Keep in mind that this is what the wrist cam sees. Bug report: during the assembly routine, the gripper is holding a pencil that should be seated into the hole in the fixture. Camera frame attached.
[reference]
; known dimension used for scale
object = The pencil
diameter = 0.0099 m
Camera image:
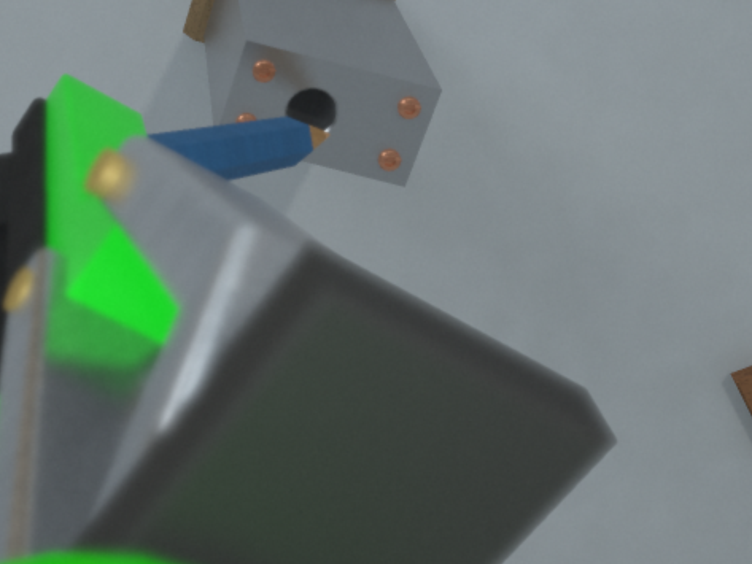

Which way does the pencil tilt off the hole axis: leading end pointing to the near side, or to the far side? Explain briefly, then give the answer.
Leading end at (327, 134)
50 mm back along its center line: (235, 150)
If it were straight, that would be at (360, 245)
The difference has a component of 105.6 px to the near side
At about 5.11 px/mm, that's 105.6 / 5.11 = 20.7 mm
Its back end leans asin(20.7 / 50) = 24° that way, so its leading end points to the far side
So: far side
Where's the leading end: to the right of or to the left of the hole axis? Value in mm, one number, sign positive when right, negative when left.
1.9
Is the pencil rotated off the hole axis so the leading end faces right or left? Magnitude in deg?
right, 19°
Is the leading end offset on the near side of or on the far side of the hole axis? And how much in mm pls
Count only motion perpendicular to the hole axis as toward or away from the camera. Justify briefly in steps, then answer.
Leading end at (327, 134), hole at (311, 112)
Gap along the axis ≈ 9.1 mm
Pushed straight in, it lands at (322, 118)
Its miss has a component of 8.3 px to the far side
Scale that way ≈ 4.28 px/mm
Offset = 8.3 / 4.28 = 1.9 mm
So: far side, 1.9 mm
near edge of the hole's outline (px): (305, 90)
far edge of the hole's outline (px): (317, 134)
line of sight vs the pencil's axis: 19°
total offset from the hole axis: 2.7 mm
